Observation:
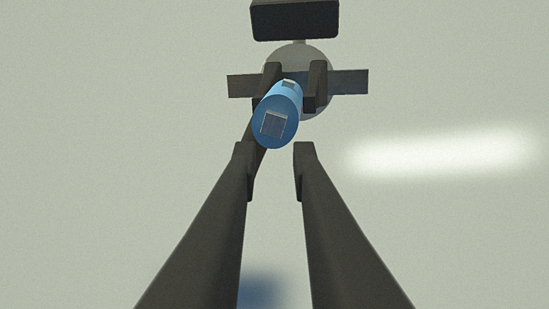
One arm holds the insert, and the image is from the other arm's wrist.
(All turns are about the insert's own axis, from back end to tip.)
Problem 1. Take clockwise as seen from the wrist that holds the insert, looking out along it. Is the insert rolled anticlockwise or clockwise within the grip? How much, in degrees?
Anticlockwise, 19°

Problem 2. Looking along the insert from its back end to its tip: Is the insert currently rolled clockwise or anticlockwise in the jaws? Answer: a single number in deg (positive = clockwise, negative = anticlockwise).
-19

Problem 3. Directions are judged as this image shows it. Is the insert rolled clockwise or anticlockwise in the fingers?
Clockwise
